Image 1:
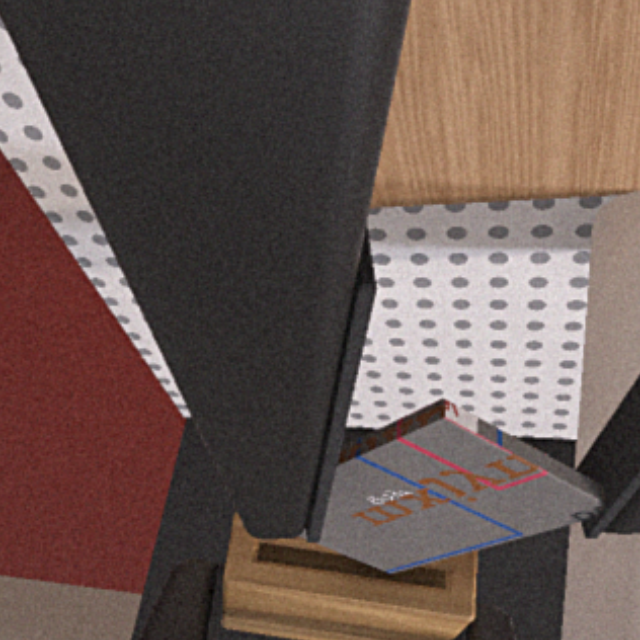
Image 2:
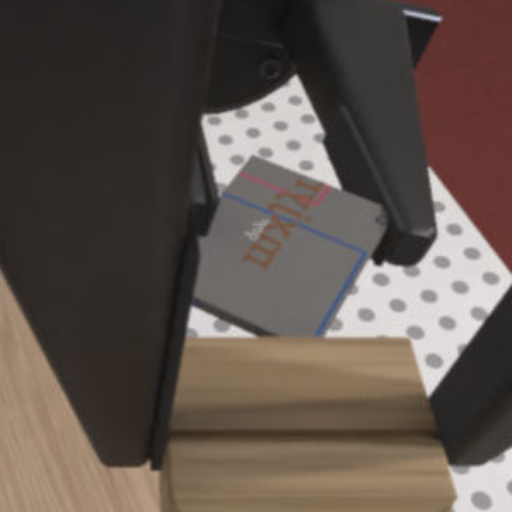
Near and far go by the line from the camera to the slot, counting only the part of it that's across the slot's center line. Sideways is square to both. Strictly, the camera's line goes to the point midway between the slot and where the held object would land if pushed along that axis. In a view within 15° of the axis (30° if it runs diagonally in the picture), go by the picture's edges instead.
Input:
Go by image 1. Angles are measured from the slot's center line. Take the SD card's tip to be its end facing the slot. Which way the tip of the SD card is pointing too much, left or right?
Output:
It points too much to the left.

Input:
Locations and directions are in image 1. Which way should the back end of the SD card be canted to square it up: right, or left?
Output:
It should be canted left.

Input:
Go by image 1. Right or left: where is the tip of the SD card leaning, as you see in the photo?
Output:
left

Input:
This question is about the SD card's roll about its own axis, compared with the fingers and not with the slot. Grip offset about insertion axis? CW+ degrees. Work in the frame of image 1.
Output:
+11.6°

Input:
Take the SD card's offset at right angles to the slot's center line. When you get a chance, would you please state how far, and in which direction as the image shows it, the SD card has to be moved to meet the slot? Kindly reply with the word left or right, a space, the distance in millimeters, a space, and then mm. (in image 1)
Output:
right 5.2 mm

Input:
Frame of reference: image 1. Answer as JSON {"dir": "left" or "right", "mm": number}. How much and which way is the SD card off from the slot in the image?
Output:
{"dir": "left", "mm": 5.2}

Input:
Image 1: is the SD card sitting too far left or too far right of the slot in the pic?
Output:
too far left
